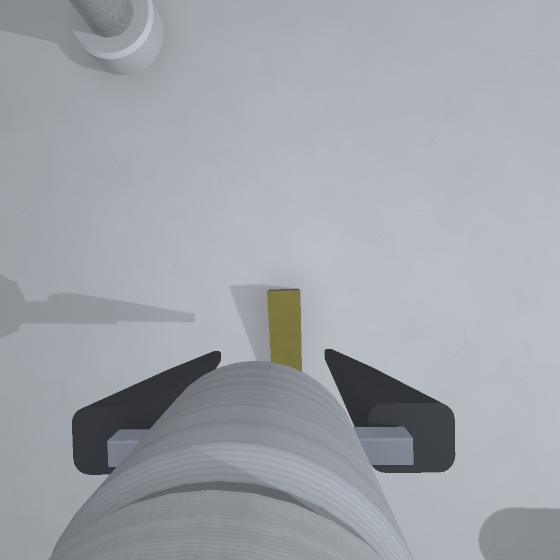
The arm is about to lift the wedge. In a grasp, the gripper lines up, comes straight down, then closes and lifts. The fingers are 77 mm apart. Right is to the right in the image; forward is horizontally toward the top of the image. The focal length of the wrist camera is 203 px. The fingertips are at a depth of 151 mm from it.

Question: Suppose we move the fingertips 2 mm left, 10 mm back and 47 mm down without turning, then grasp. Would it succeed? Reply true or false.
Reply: false

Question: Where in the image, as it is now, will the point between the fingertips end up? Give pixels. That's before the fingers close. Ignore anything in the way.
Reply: [273, 346]

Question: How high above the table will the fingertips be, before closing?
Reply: 31 mm
